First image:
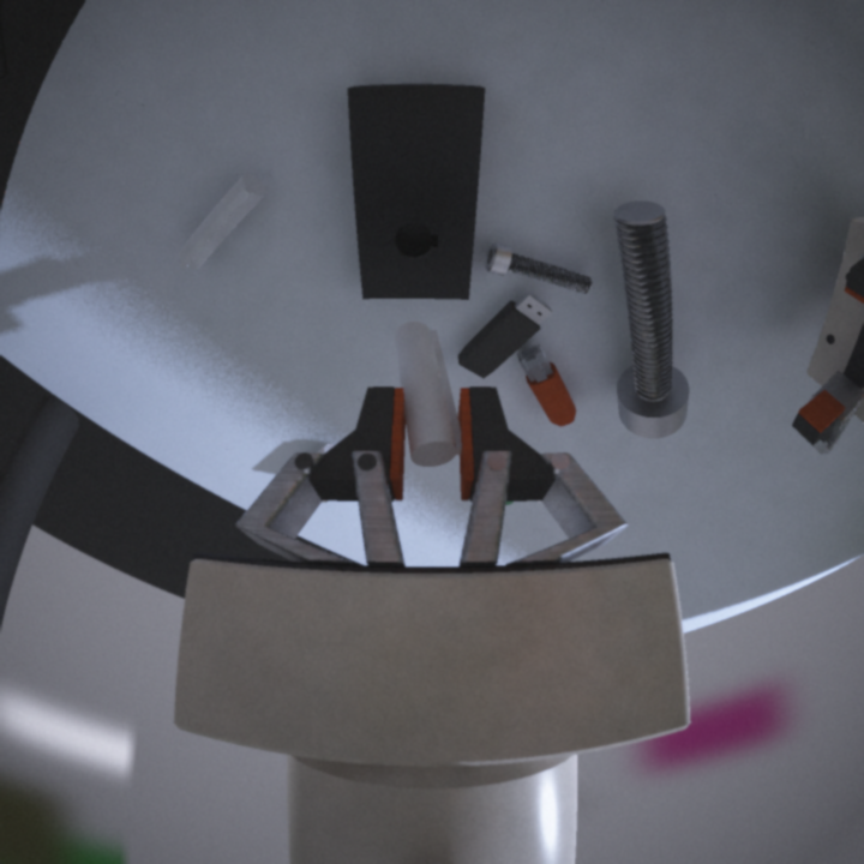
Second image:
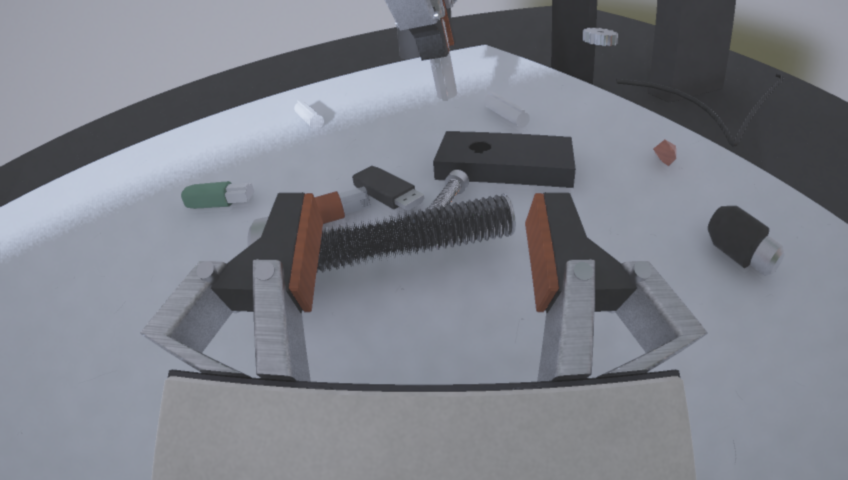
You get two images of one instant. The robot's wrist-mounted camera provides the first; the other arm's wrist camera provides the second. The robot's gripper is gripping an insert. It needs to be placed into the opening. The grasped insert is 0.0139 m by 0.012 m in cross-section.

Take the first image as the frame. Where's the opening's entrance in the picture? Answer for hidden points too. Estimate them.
(413, 241)
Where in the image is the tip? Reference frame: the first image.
(412, 335)
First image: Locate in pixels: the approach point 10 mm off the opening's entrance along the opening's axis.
(413, 252)
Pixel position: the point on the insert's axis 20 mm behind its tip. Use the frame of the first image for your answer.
(420, 380)
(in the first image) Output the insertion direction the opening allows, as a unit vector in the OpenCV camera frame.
[0.00, -0.77, 0.64]
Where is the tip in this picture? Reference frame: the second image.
(447, 94)
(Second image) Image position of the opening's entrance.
(480, 146)
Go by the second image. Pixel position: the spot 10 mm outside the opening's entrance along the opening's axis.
(479, 131)
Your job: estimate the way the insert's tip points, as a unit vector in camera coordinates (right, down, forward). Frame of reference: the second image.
[0.19, 0.68, 0.71]
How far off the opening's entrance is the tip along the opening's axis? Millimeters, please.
34 mm
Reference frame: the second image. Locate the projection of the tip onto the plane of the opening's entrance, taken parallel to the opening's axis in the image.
(450, 145)
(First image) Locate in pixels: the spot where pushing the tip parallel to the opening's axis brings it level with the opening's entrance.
(415, 284)
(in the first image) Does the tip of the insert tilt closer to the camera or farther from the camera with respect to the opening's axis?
closer
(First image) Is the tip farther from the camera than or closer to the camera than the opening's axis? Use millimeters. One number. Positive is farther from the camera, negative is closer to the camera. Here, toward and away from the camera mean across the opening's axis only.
18
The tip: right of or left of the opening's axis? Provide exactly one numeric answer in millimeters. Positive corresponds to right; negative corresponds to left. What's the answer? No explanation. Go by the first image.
2
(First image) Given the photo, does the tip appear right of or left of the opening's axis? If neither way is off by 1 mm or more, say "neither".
right
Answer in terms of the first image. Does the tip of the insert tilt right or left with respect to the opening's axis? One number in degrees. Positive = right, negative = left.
-9
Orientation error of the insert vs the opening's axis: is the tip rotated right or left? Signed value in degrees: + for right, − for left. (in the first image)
-9
